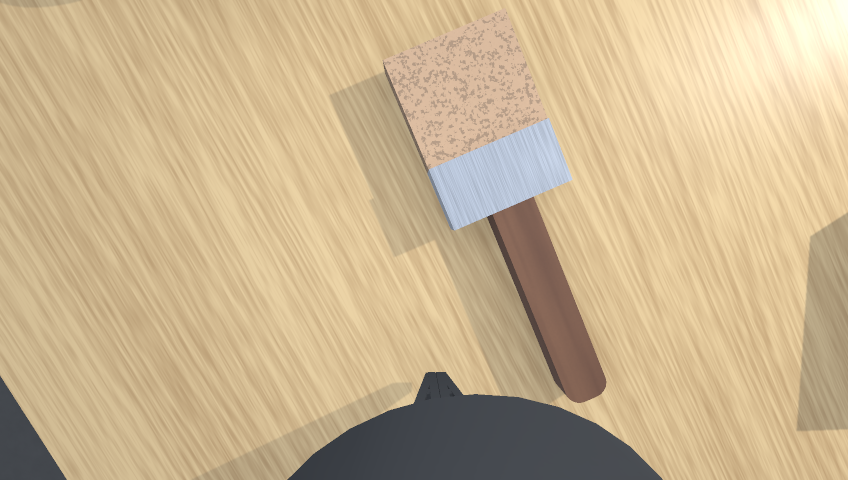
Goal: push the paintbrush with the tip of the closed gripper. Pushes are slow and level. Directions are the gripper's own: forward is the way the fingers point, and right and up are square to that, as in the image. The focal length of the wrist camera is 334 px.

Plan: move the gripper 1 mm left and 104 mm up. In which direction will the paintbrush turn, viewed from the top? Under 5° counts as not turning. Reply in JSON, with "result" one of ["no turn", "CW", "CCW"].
{"result": "CW"}
